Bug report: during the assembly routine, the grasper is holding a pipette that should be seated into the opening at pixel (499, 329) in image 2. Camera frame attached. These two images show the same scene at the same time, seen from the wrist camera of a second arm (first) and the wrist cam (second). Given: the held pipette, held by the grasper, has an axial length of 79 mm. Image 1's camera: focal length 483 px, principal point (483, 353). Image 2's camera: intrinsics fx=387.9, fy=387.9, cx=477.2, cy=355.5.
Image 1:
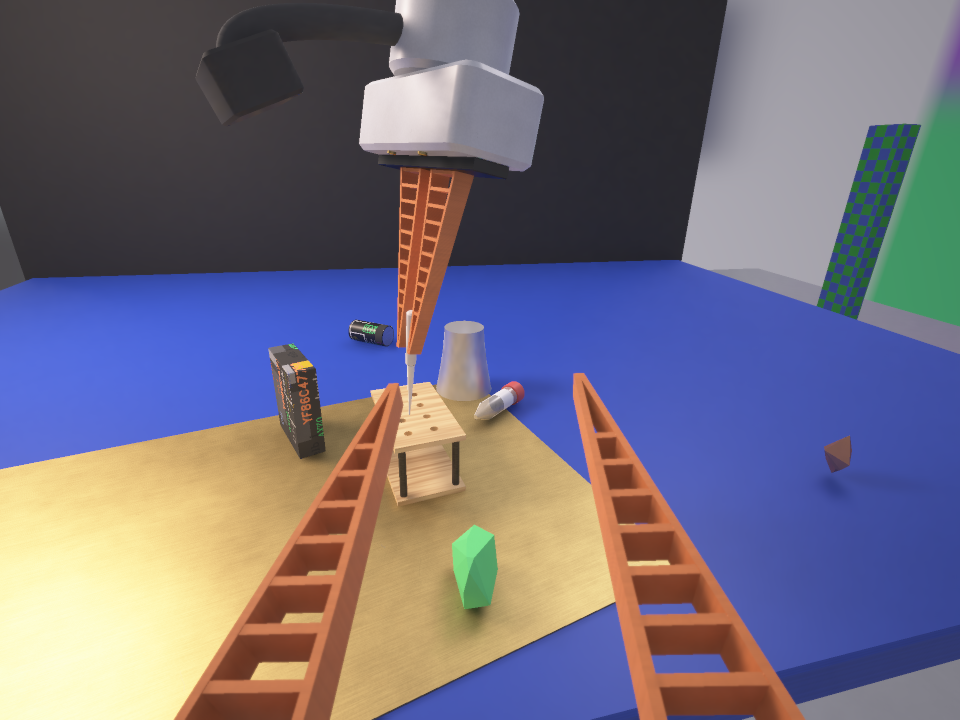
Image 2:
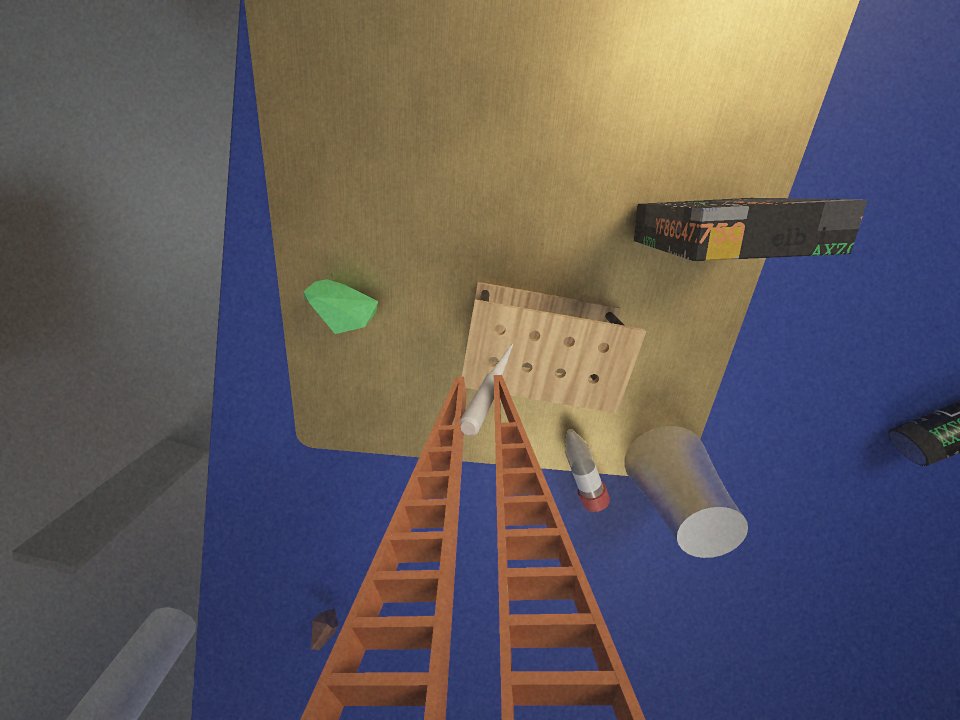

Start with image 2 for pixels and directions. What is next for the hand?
Swing the pipette's back end 12° right and 3° away from the camera, pivoting on its leading end. Move the pipette 5.3 mm left and 4.5 mm toward the camera. Then slide it straight in.
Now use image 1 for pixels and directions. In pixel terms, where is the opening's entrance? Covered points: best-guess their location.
(408, 433)
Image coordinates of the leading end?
(409, 414)
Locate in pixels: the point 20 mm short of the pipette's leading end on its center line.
(410, 391)
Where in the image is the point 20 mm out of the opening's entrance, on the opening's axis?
(407, 407)
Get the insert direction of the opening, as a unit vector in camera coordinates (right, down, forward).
[-0.02, 0.93, 0.38]
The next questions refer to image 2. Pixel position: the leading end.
(512, 344)
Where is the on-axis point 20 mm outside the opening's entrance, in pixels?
(500, 344)
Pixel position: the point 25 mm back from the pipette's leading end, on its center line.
(502, 363)
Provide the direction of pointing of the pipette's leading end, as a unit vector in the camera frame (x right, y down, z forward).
[0.25, -0.34, 0.91]
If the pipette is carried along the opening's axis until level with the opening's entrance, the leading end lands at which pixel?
(511, 337)
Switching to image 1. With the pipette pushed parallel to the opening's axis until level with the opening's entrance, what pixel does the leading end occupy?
(410, 428)
